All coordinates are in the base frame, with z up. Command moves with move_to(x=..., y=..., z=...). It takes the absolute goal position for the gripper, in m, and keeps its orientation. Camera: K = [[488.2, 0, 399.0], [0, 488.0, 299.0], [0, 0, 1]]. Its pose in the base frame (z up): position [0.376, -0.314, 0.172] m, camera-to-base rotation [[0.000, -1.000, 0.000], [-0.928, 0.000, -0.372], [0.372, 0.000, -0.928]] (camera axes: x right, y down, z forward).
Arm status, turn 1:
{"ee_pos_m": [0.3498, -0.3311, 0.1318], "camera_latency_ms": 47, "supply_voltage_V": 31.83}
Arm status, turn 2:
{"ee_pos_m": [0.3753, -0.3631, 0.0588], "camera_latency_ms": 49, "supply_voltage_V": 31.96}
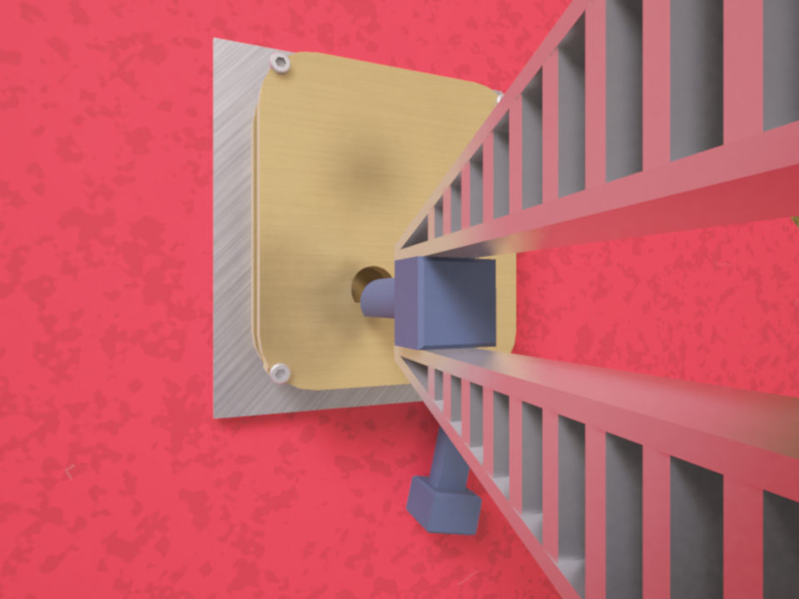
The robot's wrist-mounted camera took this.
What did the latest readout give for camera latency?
49 ms
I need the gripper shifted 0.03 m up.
move_to(x=0.3753, y=-0.3631, z=0.0888)
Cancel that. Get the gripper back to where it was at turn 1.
move_to(x=0.3498, y=-0.3311, z=0.1318)
